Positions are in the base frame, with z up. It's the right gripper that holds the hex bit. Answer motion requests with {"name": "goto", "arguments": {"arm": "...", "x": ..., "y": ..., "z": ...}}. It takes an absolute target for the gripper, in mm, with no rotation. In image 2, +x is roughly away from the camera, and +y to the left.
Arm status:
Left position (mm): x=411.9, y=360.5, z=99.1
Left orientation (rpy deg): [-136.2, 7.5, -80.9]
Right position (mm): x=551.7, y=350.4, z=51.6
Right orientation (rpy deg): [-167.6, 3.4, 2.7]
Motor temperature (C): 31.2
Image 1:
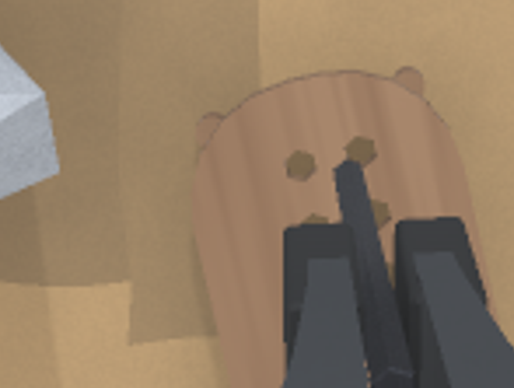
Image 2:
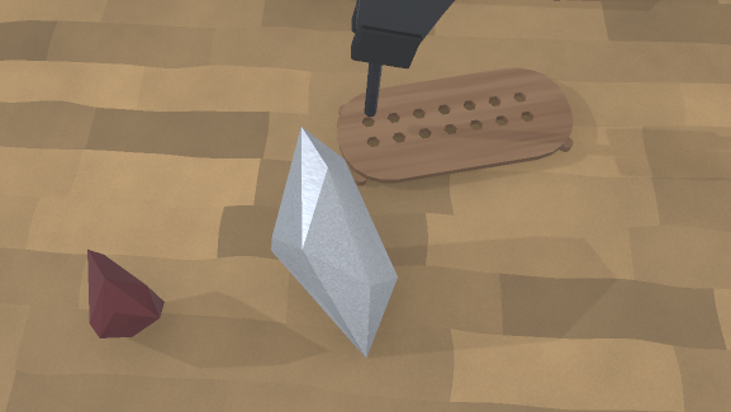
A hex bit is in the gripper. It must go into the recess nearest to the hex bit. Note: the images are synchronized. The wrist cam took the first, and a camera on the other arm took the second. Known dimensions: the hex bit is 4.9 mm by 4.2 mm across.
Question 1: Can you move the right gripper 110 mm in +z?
{"name": "goto", "arguments": {"arm": "right", "x": 551.7, "y": 350.4, "z": 161.6}}
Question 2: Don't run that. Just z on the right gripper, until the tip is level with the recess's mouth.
{"name": "goto", "arguments": {"arm": "right", "x": 551.7, "y": 350.4, "z": 42.6}}
